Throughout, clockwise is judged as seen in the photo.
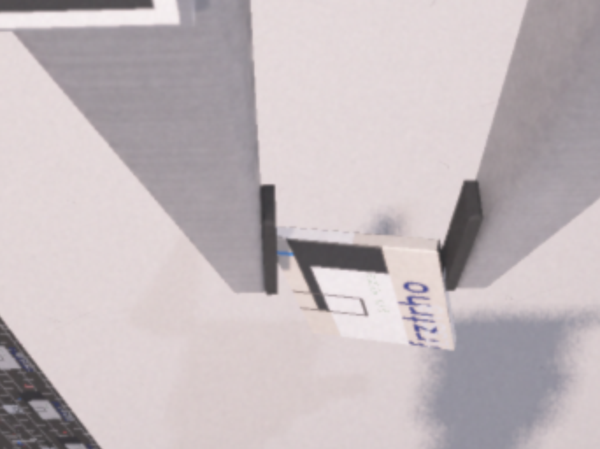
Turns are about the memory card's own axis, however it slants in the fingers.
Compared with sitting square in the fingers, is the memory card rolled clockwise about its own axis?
yes

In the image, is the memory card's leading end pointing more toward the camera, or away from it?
away
